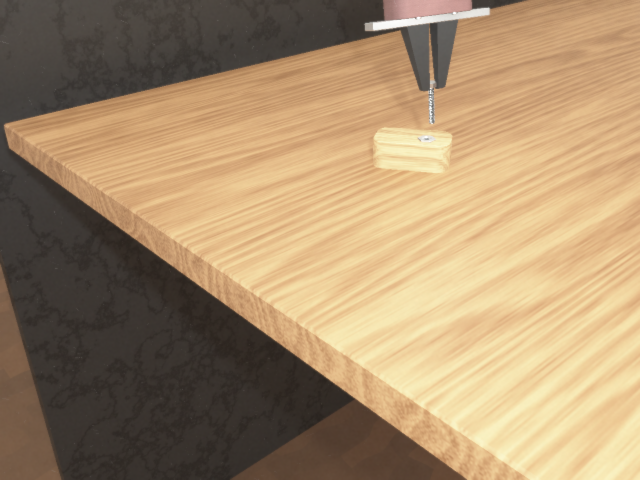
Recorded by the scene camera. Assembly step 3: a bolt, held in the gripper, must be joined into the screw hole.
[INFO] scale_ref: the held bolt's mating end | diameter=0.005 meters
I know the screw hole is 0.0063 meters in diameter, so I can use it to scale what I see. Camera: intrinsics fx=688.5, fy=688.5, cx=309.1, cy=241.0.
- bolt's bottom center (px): [432, 123]
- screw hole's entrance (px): [426, 138]
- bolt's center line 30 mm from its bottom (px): [431, 89]
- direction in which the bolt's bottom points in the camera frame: [0.12, 0.85, 0.51]
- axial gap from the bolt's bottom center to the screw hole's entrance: 14.9 mm
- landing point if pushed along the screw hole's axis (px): [430, 139]
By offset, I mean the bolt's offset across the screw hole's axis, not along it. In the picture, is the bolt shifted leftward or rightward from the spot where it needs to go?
It's shifted rightward.
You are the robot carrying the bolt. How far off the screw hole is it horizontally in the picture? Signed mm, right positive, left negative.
+3.7 mm
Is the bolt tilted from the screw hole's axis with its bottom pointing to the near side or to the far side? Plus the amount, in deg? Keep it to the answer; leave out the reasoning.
far side, 3°
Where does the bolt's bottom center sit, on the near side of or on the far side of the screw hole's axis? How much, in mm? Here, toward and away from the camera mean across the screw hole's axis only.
Unclear from this view: somewhere between 11.0 mm to the near side and 0.0 mm. I'd look again from closer, or from another side.
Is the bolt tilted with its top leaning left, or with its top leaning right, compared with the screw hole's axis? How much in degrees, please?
left, 5°
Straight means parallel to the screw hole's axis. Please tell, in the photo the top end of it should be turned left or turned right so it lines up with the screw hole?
right
